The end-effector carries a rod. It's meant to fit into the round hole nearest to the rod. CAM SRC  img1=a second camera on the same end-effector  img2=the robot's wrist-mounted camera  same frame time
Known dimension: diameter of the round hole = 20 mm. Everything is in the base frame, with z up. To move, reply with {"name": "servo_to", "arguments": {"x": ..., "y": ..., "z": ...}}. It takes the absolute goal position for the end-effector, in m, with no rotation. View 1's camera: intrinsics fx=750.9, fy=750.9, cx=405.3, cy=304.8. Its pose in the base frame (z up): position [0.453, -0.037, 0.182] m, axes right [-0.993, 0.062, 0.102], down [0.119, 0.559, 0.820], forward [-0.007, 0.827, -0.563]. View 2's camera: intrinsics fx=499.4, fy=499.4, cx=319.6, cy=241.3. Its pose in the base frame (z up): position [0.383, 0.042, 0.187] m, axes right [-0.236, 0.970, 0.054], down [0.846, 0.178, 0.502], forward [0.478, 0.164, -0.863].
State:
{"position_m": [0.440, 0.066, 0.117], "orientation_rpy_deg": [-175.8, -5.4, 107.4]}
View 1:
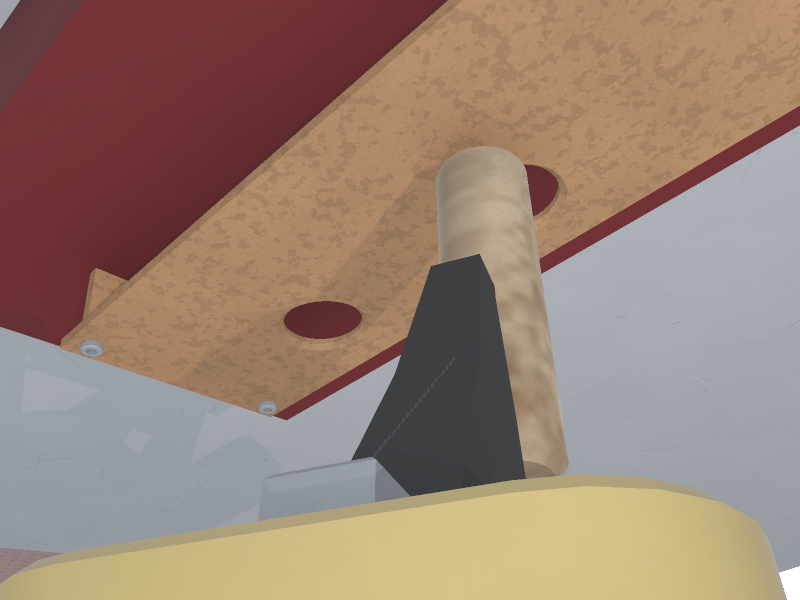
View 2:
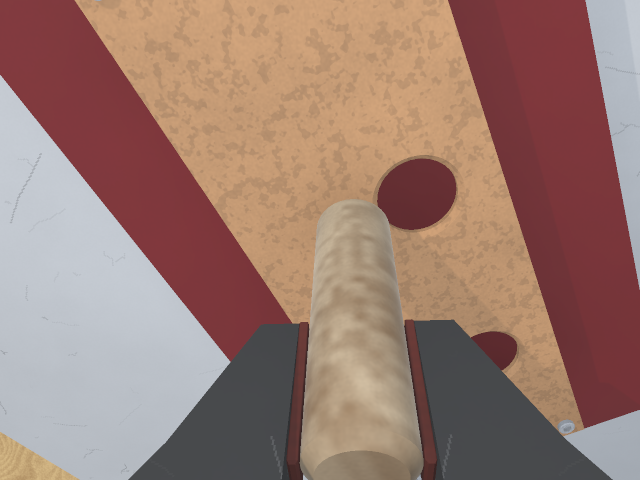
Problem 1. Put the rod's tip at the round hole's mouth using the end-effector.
{"name": "servo_to", "arguments": {"x": 0.432, "y": 0.081, "z": 0.112}}
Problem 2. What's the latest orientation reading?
[-175.8, -5.4, 107.4]
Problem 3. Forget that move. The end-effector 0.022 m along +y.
{"name": "servo_to", "arguments": {"x": 0.440, "y": 0.088, "z": 0.117}}
